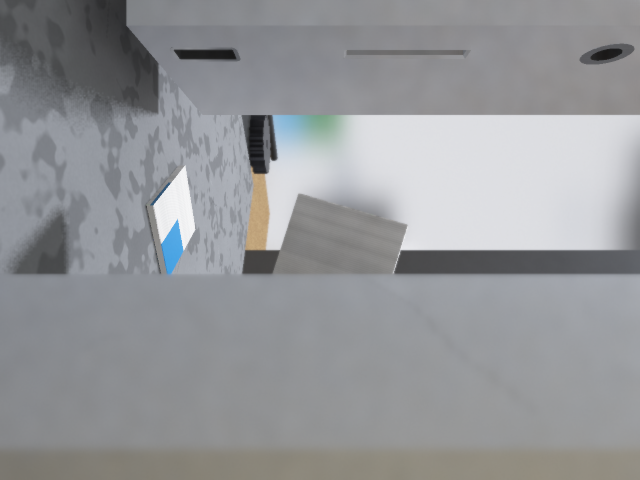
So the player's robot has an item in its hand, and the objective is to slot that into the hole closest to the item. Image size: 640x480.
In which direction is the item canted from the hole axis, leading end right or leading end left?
Right
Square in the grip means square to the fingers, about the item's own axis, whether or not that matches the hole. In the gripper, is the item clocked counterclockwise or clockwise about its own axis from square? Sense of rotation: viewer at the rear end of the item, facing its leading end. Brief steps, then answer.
Across its leading end, its midline runs from (299, 193) to (408, 225)
Square in the fingers, that would run from (297, 191) to (407, 226)
So it's rolled about 12° counterclockwise
Answer: Counterclockwise
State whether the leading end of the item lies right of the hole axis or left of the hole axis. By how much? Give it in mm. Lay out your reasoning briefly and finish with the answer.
Leading end at (352, 209), hole at (406, 54)
Gap along the axis ≈ 32.4 mm
Pushed straight in, it lands at (352, 56)
Its miss has a component of 53.9 px left
Scale that way ≈ 4.79 px/mm
Offset = 53.9 / 4.79 = 11.3 mm
Answer: Left, 11.3 mm
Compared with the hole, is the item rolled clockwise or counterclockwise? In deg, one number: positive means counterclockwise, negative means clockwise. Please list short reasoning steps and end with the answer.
Across its leading end, its midline runs from (299, 193) to (408, 225)
Matched to the hole, that would run from (297, 191) to (407, 226)
So it's rolled about 12° counterclockwise
Answer: 12
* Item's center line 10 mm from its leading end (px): (338, 254)
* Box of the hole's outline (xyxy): [346, 51, 467, 57]
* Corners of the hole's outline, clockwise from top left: (347, 51), (467, 51), (463, 57), (346, 57)
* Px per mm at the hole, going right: 4.8
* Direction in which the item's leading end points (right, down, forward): [0.30, -0.95, 0.03]
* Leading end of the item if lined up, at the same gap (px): (406, 208)
